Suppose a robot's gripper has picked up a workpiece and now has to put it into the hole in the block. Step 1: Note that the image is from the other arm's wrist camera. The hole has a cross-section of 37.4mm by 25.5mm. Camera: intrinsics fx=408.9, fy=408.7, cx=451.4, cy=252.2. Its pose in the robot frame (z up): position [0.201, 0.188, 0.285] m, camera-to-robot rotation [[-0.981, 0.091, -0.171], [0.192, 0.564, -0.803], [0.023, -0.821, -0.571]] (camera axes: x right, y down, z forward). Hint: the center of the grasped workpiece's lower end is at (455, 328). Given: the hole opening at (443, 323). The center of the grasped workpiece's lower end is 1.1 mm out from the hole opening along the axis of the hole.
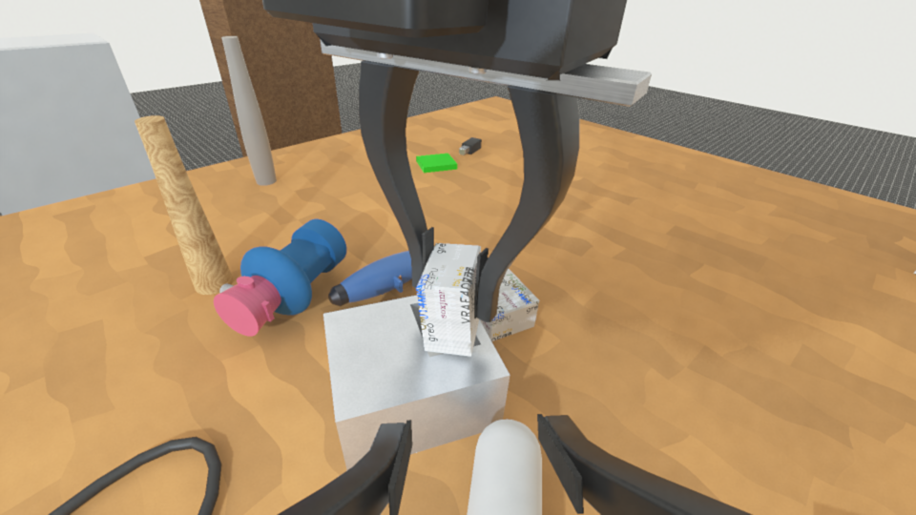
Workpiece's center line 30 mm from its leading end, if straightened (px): (457, 281)

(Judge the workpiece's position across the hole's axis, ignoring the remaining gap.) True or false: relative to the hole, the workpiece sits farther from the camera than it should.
False

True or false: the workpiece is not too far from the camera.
True

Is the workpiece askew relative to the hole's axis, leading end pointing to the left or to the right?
Right

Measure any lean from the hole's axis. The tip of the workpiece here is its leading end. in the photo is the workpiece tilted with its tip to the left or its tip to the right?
right

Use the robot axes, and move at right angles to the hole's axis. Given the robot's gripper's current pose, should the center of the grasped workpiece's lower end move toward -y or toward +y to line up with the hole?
-y

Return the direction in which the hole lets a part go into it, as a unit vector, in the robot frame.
[0.00, 0.00, -1.00]

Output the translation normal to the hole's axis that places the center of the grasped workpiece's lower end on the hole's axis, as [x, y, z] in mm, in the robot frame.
[4.7, -5.7, 0.0]
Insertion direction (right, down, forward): [-0.02, 0.82, 0.57]
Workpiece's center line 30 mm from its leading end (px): (451, 280)
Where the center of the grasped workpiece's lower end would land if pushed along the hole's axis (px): (455, 330)
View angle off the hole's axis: 45°

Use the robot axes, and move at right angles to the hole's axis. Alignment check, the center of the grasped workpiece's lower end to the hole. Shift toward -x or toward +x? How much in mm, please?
+x, 4.7 mm

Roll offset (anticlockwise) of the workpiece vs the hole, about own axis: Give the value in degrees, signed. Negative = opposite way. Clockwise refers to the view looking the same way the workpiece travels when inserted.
-30

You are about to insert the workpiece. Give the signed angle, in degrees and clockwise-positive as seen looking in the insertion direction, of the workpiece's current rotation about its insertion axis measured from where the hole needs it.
+30°
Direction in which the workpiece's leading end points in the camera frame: [0.06, 0.83, 0.56]

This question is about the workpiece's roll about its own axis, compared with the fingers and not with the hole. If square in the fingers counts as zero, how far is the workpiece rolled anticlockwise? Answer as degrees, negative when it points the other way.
22
